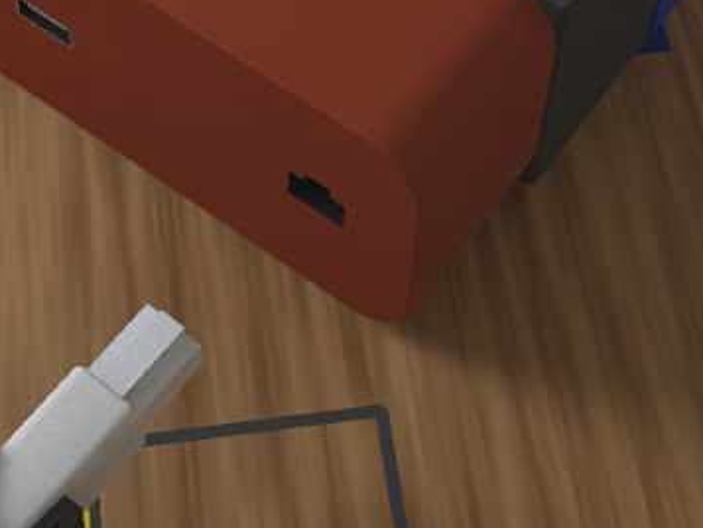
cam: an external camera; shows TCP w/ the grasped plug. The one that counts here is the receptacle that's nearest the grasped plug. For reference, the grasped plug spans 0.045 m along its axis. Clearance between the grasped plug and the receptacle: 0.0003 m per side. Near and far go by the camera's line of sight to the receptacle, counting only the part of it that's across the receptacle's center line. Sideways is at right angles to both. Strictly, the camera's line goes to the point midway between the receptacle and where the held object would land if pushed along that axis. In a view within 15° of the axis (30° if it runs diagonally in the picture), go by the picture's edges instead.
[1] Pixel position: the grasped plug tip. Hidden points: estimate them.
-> (176, 332)

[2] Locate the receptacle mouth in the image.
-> (316, 199)

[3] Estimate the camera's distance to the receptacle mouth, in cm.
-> 35.6 cm

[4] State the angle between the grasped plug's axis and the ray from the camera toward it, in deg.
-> 76°

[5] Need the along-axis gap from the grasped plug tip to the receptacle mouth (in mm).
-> 35.4 mm

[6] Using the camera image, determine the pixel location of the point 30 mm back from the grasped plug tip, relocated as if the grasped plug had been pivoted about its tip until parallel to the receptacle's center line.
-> (52, 474)

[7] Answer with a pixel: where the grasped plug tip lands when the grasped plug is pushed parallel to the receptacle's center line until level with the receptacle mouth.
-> (306, 181)

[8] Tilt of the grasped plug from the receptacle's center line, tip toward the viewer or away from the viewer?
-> toward

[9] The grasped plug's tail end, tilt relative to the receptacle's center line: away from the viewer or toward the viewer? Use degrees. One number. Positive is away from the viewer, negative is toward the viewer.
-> 6

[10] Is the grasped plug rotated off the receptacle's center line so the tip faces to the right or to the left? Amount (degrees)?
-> right, 1°

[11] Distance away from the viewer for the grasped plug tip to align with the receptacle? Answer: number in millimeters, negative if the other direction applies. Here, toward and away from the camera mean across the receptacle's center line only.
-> 2.8

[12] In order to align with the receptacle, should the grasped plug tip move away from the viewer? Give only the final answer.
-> yes

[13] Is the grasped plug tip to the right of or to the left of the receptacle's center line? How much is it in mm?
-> left, 3.2 mm

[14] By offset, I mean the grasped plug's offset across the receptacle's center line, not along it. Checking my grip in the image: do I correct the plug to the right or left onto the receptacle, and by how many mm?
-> Right, 3.2 mm
